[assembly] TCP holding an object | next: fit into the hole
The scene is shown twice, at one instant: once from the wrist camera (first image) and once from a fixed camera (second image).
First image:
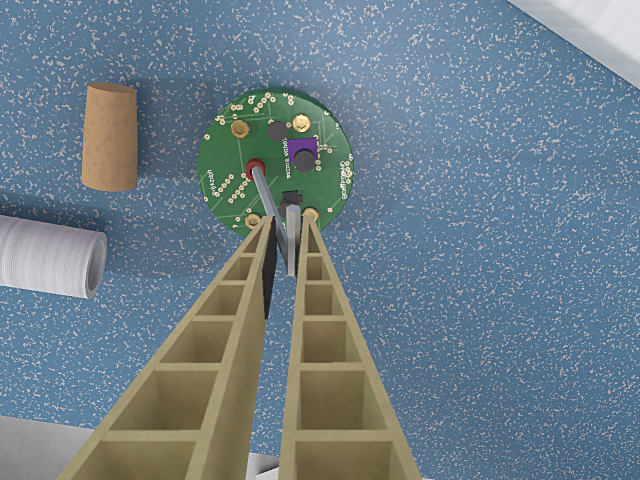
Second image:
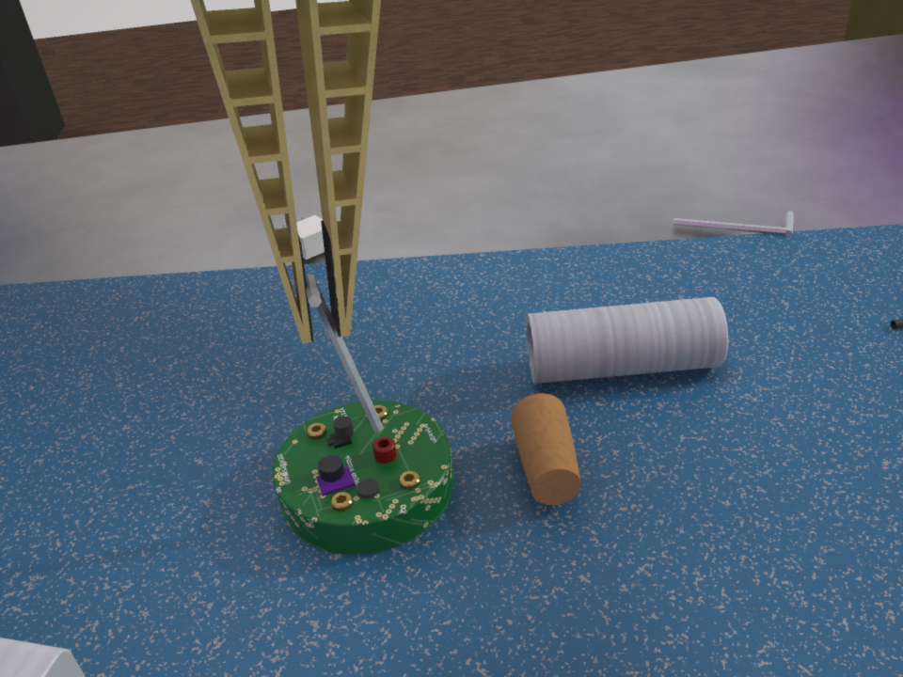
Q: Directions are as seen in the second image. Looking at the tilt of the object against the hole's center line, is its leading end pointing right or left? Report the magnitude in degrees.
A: right, 13.2 degrees
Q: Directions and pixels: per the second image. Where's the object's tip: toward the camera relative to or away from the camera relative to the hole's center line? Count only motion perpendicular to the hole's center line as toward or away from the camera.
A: toward
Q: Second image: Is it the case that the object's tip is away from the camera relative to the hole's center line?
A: no
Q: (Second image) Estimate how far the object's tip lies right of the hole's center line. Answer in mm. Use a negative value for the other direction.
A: -1
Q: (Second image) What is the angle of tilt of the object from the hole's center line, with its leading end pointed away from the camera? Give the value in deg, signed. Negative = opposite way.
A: -11.7
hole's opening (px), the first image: (255, 171)
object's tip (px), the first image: (256, 170)
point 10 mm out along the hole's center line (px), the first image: (253, 181)
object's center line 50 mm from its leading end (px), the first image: (294, 270)
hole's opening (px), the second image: (383, 443)
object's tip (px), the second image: (379, 429)
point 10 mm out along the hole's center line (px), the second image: (379, 417)
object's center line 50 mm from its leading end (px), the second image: (308, 276)
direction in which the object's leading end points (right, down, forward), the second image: [0.34, 0.84, 0.42]
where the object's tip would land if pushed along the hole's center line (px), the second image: (382, 450)
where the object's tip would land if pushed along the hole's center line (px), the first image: (257, 162)
